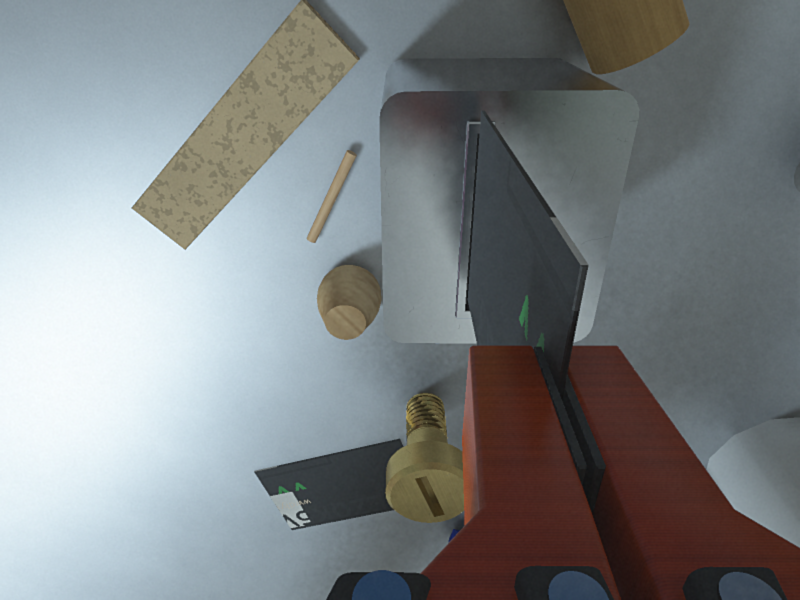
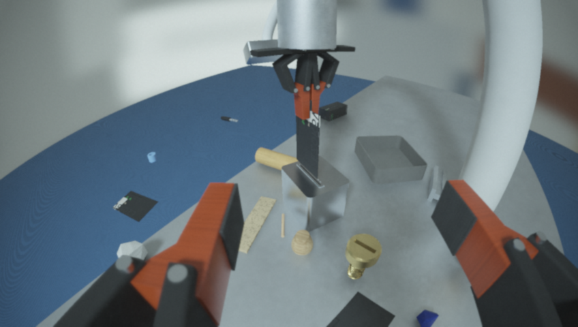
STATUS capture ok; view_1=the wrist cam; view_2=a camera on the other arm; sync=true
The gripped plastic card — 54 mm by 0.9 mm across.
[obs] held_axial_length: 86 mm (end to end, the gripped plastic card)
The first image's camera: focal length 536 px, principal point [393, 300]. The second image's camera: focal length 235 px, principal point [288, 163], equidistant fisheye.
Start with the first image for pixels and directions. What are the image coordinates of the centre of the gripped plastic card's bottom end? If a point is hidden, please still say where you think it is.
[475, 213]
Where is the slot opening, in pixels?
[473, 230]
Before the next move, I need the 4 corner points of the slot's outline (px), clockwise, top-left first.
[477, 135], [484, 135], [470, 310], [464, 310]
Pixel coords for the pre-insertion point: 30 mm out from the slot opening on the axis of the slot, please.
[488, 281]
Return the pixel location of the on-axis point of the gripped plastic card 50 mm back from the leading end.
[505, 308]
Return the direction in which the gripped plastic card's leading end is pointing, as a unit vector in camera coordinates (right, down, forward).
[0.01, -0.50, 0.86]
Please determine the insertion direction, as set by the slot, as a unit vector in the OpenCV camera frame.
[0.01, -0.52, 0.86]
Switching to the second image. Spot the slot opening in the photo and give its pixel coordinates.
[309, 174]
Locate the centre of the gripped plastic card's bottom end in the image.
[306, 168]
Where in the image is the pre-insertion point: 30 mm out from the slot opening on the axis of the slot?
[310, 155]
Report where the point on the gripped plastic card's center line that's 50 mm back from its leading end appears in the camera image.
[306, 135]
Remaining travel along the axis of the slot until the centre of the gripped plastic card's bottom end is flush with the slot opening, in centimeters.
0.49 cm
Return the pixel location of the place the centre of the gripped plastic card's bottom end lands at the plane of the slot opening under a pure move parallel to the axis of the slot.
[306, 171]
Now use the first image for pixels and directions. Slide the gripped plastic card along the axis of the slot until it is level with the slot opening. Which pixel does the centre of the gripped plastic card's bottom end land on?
[473, 207]
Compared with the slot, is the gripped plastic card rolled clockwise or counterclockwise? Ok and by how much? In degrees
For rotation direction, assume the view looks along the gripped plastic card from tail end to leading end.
0 deg
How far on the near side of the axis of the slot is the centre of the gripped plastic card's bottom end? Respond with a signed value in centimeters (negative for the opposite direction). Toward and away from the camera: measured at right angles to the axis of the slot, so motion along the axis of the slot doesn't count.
0.70
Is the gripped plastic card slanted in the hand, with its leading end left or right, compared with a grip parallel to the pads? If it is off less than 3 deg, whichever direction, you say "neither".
neither
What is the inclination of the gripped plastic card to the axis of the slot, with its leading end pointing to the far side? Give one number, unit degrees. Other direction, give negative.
1
